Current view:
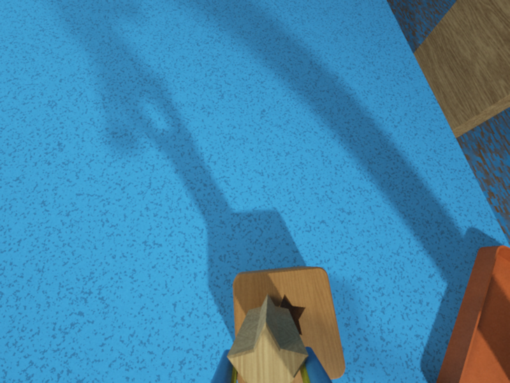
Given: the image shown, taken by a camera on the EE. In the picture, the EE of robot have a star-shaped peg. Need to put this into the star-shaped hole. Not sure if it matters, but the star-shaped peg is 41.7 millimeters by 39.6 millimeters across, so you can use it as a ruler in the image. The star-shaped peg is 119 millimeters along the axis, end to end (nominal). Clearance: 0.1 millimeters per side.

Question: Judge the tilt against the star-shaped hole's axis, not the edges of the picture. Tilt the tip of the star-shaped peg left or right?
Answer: Left

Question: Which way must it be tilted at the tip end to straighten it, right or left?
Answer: left

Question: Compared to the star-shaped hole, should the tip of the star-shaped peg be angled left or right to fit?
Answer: Left.

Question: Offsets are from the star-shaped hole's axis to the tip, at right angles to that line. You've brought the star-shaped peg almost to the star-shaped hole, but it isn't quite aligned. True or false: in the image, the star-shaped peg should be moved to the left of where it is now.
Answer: False

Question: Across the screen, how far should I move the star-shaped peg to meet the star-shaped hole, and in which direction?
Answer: 20 mm to the right

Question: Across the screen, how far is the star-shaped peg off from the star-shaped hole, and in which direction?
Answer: 20 mm to the left

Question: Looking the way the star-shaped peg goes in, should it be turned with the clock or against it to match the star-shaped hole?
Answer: Against it

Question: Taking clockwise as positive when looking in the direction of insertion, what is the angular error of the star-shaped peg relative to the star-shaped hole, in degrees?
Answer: 3°
